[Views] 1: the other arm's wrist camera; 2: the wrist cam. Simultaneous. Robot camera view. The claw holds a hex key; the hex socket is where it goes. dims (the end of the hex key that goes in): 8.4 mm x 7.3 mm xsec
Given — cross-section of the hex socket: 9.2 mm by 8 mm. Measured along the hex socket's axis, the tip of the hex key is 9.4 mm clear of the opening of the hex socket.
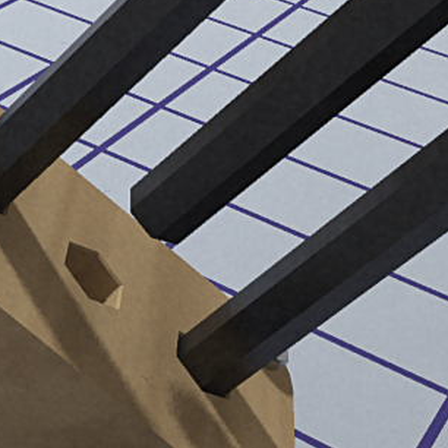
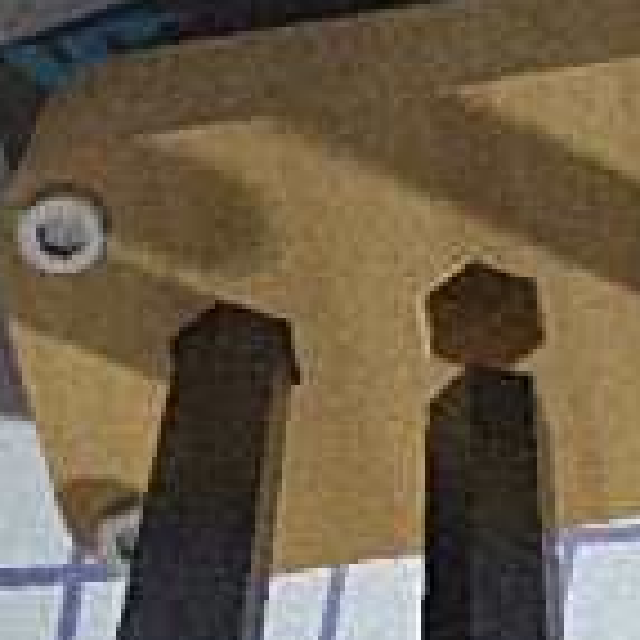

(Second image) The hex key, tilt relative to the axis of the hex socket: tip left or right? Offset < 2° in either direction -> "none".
none

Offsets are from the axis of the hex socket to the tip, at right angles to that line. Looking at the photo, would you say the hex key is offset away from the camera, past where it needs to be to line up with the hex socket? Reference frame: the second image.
Yes

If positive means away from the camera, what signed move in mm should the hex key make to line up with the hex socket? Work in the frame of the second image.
-2 mm

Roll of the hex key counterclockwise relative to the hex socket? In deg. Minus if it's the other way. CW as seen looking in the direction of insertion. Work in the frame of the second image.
+7

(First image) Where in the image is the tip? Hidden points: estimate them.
(150, 219)

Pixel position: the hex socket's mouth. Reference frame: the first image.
(94, 274)

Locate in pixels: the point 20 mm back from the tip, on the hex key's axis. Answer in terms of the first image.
(279, 111)

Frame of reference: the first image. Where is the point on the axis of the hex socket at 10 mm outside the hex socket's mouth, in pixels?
(152, 225)

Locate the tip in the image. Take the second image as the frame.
(488, 412)

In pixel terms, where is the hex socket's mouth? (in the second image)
(481, 320)

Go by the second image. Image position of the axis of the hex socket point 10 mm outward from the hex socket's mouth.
(484, 389)

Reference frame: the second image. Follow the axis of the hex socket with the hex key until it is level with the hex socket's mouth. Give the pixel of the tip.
(485, 346)

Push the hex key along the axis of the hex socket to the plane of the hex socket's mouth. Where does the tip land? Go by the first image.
(96, 265)

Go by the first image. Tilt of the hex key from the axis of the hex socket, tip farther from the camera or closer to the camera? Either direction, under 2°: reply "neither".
neither

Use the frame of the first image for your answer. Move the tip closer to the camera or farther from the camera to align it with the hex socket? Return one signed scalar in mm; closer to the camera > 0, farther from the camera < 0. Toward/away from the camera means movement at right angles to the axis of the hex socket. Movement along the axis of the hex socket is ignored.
+2
